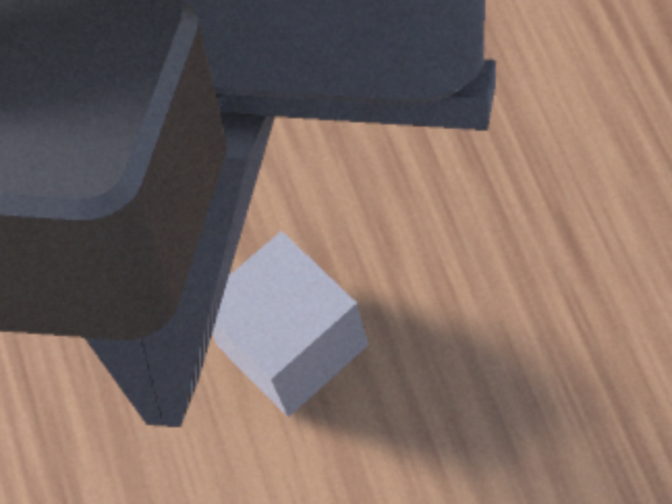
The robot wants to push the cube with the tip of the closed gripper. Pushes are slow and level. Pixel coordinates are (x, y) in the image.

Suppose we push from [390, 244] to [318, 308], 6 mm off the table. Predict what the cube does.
It slides along with almost no turn.
